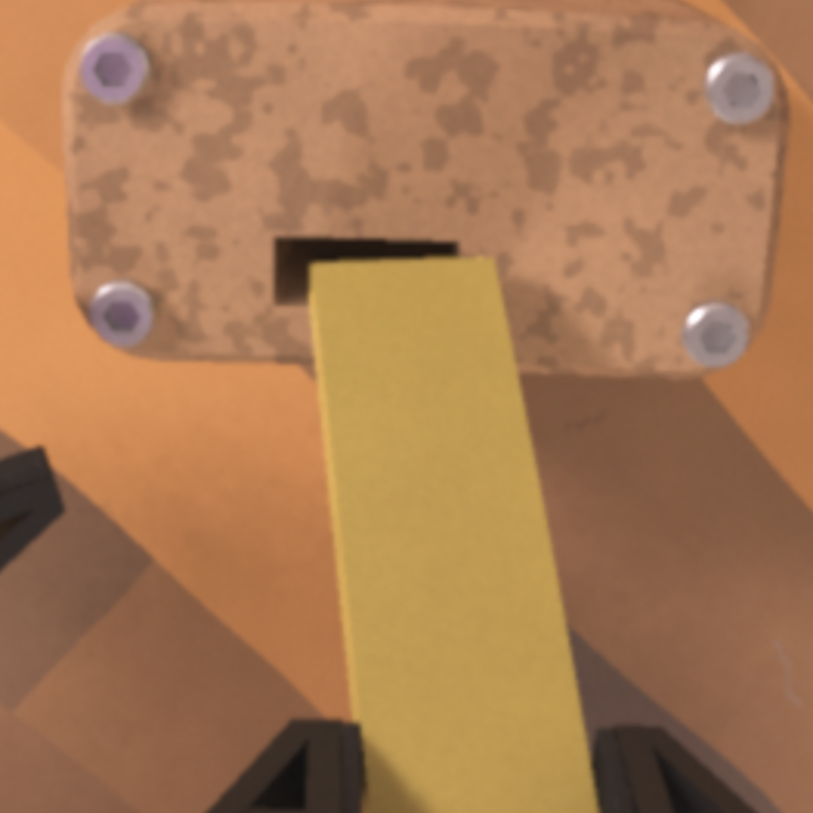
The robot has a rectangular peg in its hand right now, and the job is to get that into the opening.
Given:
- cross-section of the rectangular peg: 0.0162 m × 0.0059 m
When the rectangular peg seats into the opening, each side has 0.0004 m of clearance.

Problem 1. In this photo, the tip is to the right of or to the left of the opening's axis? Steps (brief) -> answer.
Tip at (399, 274), opening at (365, 273)
Gap along the axis ≈ 2.4 mm
Pushed straight in, it lands at (399, 267)
Its miss has a component of 33.6 px to the right
Scale that way ≈ 10.95 px/mm
Offset = 33.6 / 10.95 = 3.1 mm
Answer: Right
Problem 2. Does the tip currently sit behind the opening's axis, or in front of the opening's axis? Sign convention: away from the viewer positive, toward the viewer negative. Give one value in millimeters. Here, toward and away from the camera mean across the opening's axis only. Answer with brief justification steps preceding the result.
Tip at (399, 274), opening at (365, 273)
Gap along the axis ≈ 2.4 mm
Pushed straight in, it lands at (399, 267)
Its miss has a component of 8.5 px toward the viewer
Scale that way ≈ 10.45 px/mm
Offset = 8.5 / 10.45 = 0.8 mm
Answer: -0.8
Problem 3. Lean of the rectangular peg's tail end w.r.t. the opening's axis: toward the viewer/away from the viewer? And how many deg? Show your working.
Tip at (399, 274)
30 mm back along its center line: (443, 566)
If it were straight, that would be at (394, 393)
The difference has a component of 196.9 px away from the viewer
At about 12.24 px/mm, that's 196.9 / 12.24 = 16.1 mm
Its tail end leans asin(16.1 / 30) = 32° that way, so its tip points toward the viewer
Answer: 32° away
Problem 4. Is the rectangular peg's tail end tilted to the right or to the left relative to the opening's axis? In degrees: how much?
10° right
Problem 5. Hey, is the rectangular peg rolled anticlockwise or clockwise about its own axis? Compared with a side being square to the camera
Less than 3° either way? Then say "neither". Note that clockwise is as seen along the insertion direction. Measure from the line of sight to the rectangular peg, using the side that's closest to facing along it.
Clockwise
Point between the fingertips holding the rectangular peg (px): (475, 757)
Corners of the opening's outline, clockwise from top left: (273, 235), (459, 241), (456, 310), (273, 305)
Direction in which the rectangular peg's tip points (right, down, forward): [-0.08, -0.87, 0.49]
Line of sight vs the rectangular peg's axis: 50°
